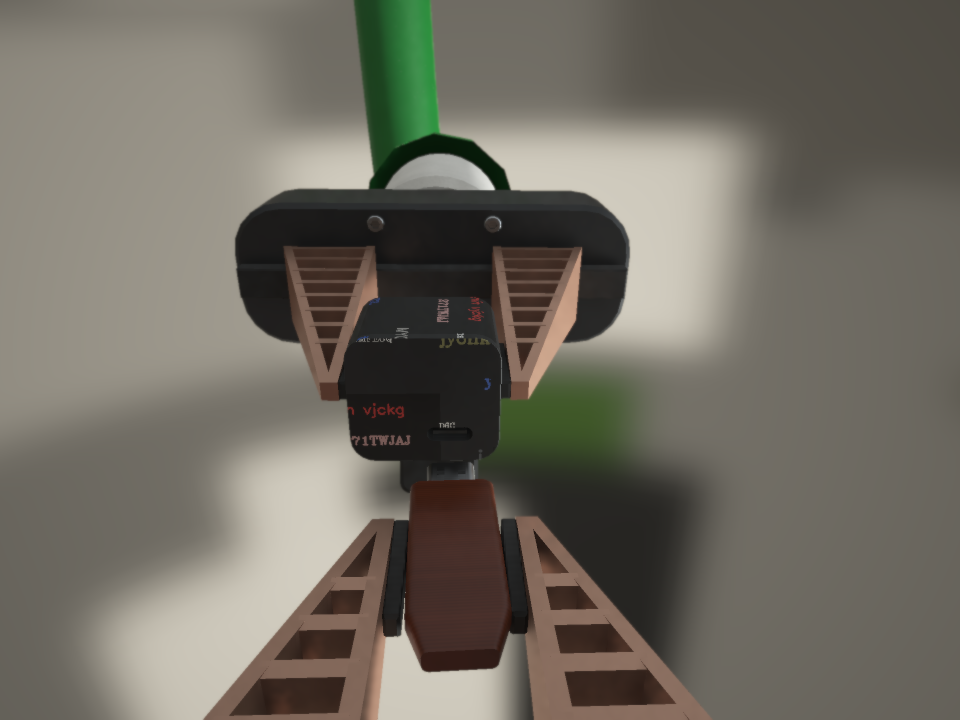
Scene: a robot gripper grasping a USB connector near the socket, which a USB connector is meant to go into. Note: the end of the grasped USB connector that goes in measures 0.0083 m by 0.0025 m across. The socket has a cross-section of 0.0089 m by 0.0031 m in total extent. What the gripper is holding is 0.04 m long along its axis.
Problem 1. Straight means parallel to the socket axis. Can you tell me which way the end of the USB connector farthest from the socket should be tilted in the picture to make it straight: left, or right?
Left

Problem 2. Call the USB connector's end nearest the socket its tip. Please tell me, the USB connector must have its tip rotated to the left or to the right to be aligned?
To the right.
